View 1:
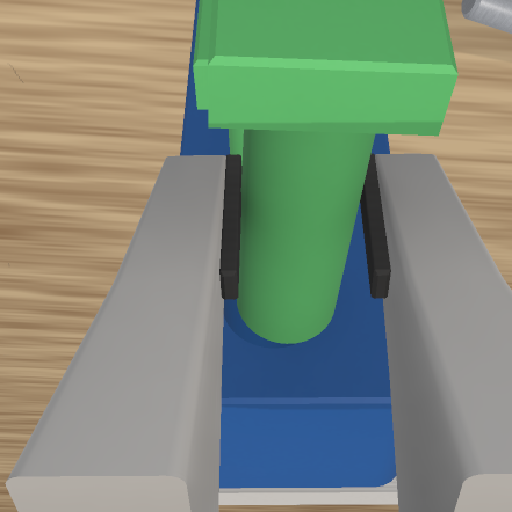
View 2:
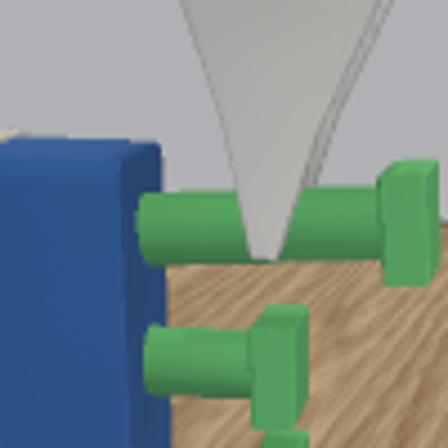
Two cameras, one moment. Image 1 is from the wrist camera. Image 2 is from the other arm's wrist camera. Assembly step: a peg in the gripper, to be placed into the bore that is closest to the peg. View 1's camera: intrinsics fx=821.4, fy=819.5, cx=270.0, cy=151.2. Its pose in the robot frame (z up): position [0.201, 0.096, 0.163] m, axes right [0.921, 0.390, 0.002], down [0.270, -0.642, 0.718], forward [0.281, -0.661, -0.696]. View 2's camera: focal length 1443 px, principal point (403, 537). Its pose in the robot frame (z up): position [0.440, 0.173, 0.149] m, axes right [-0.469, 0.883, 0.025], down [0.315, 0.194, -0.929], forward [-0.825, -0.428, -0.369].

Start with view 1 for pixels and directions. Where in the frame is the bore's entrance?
(274, 302)

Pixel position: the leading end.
(286, 298)

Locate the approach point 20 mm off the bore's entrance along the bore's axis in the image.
(272, 199)

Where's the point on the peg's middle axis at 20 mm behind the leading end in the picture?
(298, 205)

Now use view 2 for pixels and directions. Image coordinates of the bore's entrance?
(146, 227)

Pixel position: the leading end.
(149, 229)

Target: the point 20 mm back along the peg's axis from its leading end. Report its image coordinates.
(261, 226)

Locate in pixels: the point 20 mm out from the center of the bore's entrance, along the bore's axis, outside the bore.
(260, 232)

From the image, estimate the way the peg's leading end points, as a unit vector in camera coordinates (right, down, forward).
[-0.99, 0.00, 0.15]

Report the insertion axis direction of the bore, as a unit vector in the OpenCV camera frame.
[-1.00, -0.05, 0.06]

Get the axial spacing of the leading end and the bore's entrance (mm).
0.8

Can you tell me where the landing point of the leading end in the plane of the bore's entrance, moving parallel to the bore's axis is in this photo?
(144, 229)

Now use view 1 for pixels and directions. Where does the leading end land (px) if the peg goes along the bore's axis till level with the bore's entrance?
(286, 301)

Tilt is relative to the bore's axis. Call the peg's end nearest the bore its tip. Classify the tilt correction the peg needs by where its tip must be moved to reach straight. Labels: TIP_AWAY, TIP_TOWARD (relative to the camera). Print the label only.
TIP_TOWARD

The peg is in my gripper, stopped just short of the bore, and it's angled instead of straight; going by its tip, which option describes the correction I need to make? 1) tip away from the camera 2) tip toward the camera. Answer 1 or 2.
2

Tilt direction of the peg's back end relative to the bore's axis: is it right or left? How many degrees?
4° right

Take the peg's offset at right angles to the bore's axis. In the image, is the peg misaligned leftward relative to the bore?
No

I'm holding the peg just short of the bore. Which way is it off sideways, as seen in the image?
Right.

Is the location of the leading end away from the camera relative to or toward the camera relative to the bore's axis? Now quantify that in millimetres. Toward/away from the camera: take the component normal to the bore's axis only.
0.1 mm away
